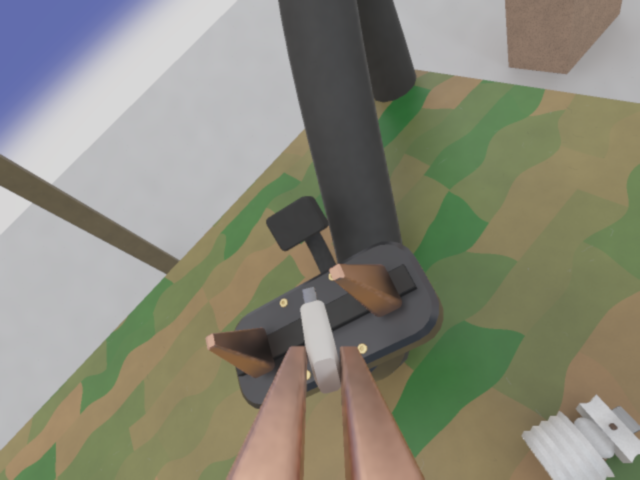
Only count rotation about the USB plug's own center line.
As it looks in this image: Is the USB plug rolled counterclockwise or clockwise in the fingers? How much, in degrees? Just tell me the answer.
Counterclockwise, 12°

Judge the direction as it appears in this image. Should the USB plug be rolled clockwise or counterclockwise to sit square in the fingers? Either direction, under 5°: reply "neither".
Clockwise

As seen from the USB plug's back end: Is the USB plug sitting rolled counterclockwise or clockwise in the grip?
Counterclockwise
